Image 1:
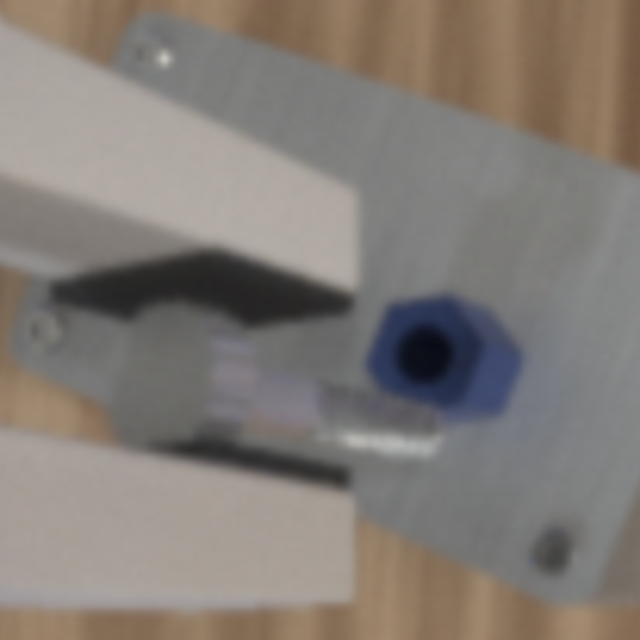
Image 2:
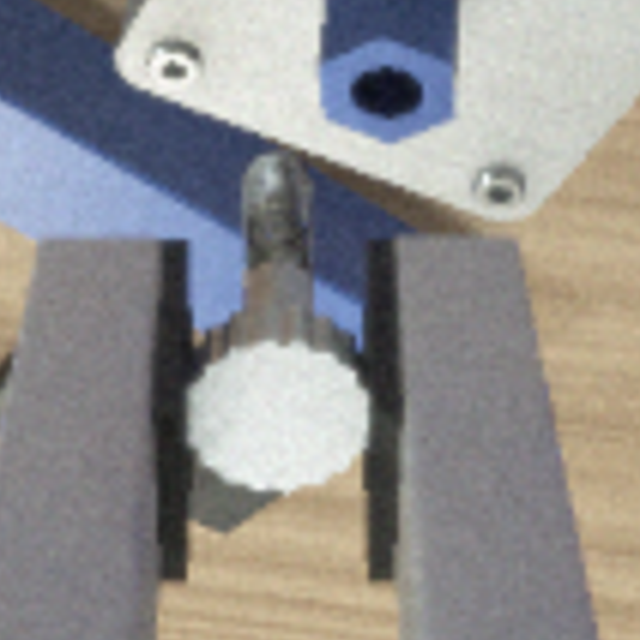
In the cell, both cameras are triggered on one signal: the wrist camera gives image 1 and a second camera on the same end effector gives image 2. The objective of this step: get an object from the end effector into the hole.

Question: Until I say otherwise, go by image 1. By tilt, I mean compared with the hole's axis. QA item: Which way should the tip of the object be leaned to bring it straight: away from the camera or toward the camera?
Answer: The tip should be leaned 18° away from the camera.
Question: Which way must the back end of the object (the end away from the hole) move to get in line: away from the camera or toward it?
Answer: Toward it
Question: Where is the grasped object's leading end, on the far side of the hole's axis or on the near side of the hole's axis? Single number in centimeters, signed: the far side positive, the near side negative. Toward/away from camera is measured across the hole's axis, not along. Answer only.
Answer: -0.55
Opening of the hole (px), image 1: (424, 354)
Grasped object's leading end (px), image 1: (421, 433)
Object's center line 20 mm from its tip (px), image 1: (284, 405)
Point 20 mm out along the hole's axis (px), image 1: (346, 331)
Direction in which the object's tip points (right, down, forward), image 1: [0.60, 0.00, 0.80]
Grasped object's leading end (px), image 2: (277, 178)
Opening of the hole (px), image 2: (386, 93)
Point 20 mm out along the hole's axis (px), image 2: (375, 260)
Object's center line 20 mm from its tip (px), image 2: (277, 302)
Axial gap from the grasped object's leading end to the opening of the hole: 0.87 cm
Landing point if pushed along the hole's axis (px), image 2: (285, 109)
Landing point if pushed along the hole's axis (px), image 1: (452, 439)
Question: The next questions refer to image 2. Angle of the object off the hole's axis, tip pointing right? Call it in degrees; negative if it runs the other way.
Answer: -4
